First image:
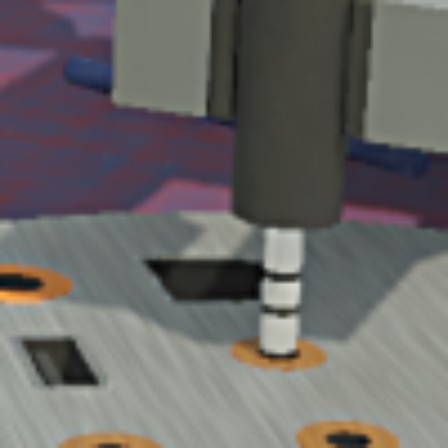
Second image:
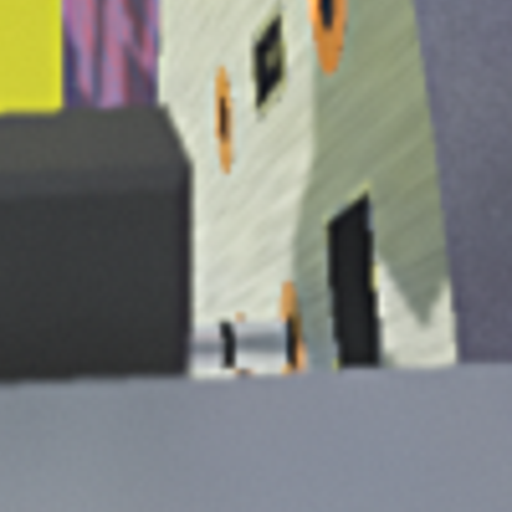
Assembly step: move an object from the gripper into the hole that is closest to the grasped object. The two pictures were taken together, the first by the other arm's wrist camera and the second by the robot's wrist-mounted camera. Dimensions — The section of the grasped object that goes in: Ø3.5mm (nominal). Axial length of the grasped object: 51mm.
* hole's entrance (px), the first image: (278, 353)
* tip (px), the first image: (277, 351)
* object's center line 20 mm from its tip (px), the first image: (289, 153)
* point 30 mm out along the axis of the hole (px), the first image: (297, 51)
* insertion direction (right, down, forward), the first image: [-0.14, 0.91, 0.38]
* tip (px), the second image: (289, 342)
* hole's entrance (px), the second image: (291, 343)
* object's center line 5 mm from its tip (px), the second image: (220, 345)
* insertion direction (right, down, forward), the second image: [1.00, -0.05, 0.01]
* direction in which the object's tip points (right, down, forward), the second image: [1.00, -0.05, 0.02]
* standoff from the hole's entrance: 0.2 mm
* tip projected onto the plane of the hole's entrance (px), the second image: (291, 341)
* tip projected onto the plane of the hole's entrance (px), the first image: (277, 353)
